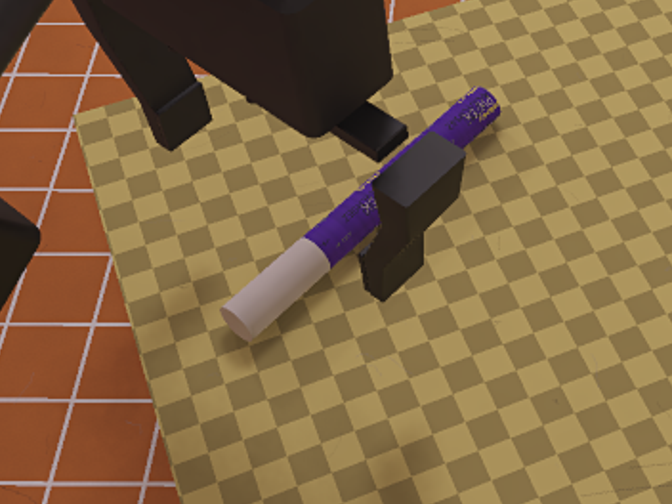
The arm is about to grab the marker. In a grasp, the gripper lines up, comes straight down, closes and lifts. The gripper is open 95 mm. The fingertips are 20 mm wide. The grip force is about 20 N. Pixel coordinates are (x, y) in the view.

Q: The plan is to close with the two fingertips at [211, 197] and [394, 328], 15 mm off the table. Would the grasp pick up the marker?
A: No
